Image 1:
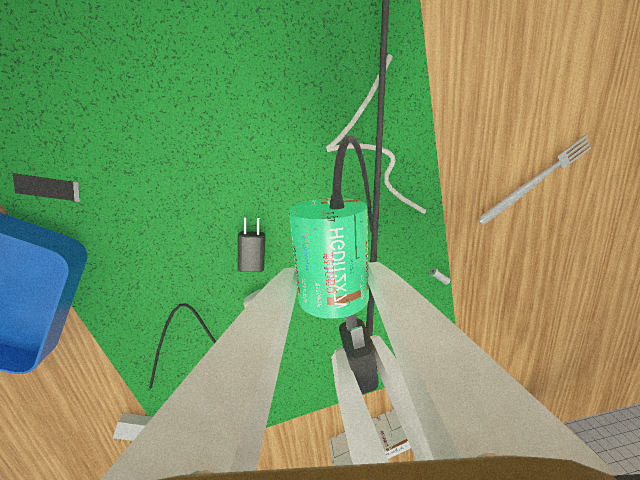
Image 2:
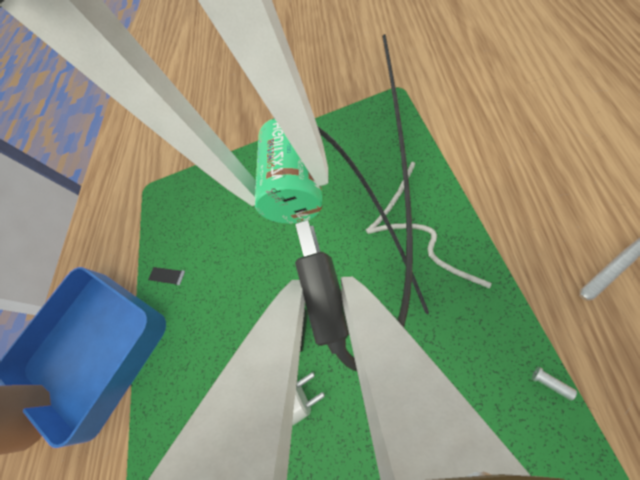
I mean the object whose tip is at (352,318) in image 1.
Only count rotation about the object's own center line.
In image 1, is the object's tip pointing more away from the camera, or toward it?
toward
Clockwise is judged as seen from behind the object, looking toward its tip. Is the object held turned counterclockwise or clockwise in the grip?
counterclockwise
